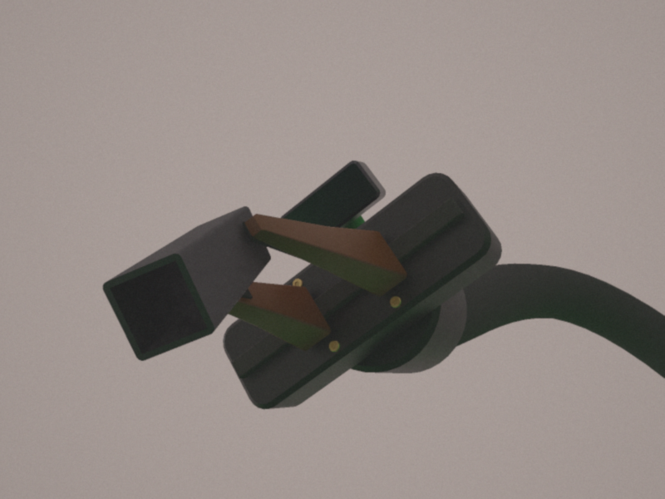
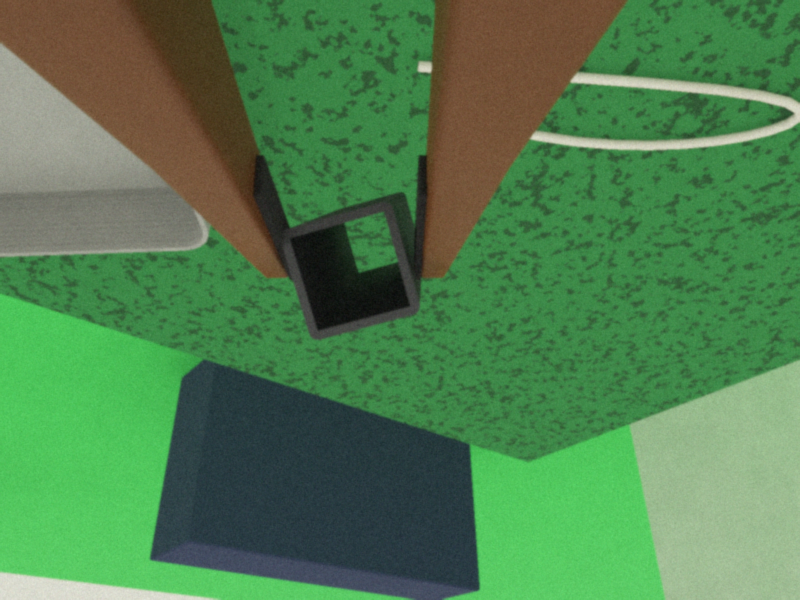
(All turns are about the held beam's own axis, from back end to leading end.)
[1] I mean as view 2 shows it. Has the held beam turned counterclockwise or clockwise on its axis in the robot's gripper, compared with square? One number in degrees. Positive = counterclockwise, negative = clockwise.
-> 16
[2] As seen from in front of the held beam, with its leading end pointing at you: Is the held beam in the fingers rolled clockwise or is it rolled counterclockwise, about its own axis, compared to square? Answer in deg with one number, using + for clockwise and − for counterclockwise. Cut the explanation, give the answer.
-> 16
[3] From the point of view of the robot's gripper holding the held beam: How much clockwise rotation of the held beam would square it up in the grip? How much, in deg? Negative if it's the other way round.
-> 16
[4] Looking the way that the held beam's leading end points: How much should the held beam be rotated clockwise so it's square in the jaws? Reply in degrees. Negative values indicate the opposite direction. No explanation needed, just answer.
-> 16
